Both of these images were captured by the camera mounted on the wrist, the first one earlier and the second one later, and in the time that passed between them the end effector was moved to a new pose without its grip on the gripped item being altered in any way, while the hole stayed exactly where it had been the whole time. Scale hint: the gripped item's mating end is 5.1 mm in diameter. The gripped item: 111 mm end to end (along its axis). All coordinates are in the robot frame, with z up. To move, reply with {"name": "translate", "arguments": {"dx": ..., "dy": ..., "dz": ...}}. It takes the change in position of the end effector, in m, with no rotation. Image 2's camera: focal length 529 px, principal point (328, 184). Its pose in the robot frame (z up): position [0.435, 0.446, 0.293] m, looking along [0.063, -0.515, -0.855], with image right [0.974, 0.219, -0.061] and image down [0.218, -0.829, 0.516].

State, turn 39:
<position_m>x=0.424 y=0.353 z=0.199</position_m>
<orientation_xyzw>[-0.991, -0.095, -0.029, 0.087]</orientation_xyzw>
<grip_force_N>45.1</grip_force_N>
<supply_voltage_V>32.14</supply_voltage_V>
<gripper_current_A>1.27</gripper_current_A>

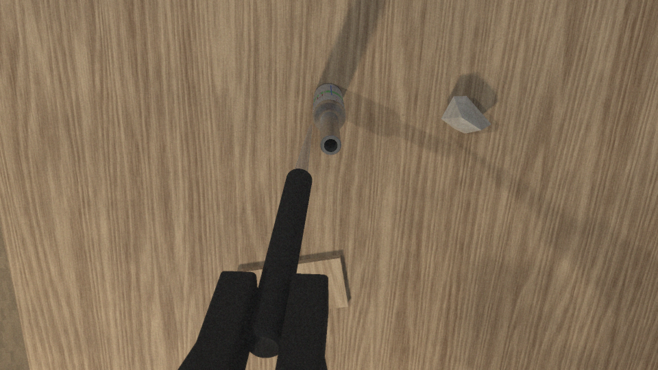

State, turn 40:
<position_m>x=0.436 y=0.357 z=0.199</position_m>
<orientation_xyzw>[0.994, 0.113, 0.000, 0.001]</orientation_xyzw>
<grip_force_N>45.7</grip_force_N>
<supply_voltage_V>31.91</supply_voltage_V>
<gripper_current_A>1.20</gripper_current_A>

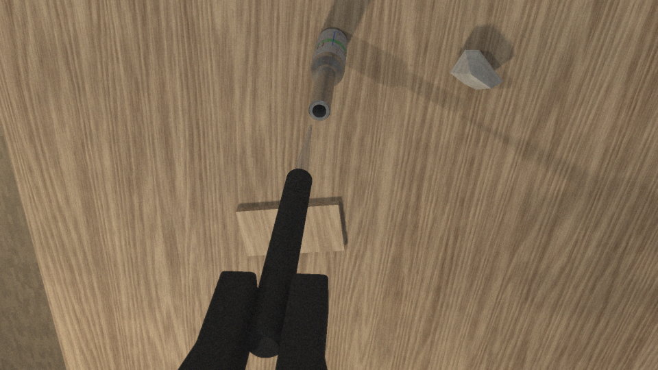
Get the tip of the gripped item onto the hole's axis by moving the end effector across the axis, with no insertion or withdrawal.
{"name": "translate", "arguments": {"dx": 0.002, "dy": 0.004, "dz": 0.000}}
